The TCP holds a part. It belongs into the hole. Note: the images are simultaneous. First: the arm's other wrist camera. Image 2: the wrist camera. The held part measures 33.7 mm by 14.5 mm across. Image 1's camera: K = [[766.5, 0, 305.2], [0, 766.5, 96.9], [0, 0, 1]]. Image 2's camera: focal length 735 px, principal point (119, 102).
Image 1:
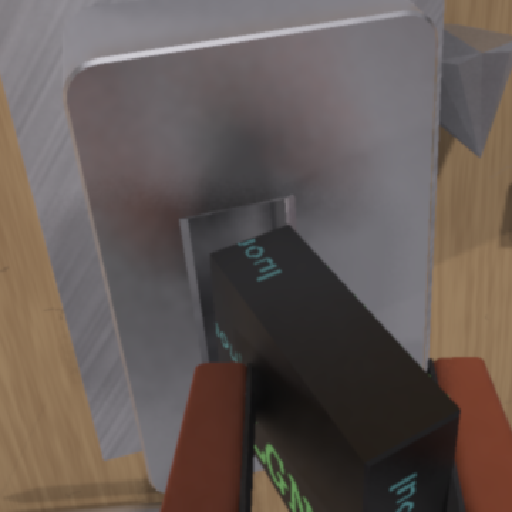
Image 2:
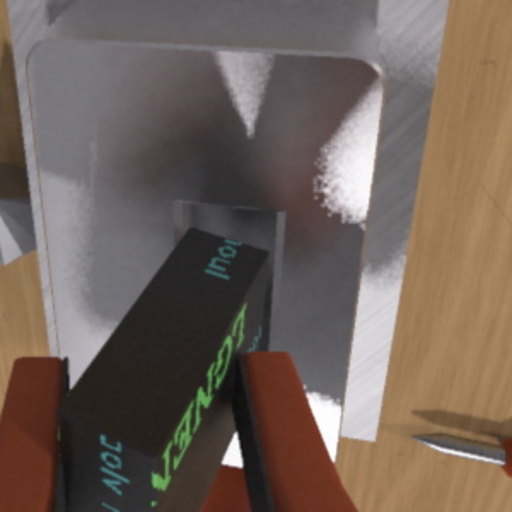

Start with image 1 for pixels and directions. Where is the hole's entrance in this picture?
(247, 294)

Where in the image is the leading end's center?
(253, 314)

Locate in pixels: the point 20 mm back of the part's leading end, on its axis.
(312, 395)

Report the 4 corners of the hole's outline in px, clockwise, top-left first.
(188, 223), (287, 203), (298, 354), (211, 376)

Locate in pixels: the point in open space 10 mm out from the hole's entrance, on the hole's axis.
(259, 334)

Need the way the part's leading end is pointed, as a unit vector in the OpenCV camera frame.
[-0.51, -0.41, 0.76]

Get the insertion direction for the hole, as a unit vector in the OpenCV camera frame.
[-0.27, -0.45, 0.85]

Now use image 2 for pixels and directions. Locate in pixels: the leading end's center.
(224, 311)

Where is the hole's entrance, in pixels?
(226, 290)

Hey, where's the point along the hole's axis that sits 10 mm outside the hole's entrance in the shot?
(220, 328)

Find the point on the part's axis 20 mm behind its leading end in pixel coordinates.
(178, 390)

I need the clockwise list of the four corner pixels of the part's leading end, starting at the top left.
(193, 228), (267, 251), (252, 388), (186, 362)

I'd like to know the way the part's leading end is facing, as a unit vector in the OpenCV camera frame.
[0.47, -0.41, 0.78]

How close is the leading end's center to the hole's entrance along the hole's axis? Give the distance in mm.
5.3 mm

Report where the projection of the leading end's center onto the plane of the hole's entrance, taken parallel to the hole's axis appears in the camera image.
(227, 291)

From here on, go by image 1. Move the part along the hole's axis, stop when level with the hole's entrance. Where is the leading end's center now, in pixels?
(246, 293)

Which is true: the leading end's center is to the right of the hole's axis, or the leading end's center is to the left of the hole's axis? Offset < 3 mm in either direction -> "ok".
ok

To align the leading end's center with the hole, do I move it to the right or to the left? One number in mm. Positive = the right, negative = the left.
0.1

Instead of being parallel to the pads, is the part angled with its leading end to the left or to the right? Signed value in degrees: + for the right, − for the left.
-29

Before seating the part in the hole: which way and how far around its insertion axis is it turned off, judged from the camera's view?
clockwise 2°

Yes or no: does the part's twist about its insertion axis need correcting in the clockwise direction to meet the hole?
No

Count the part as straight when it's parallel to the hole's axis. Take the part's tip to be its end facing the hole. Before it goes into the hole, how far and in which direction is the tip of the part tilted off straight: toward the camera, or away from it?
3° toward the camera

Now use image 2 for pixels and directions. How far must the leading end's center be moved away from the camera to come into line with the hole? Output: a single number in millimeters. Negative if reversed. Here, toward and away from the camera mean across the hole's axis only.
-0.2

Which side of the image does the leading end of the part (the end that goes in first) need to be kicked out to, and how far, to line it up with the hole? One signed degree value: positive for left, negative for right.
15°

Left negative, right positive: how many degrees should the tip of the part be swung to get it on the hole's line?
-15°
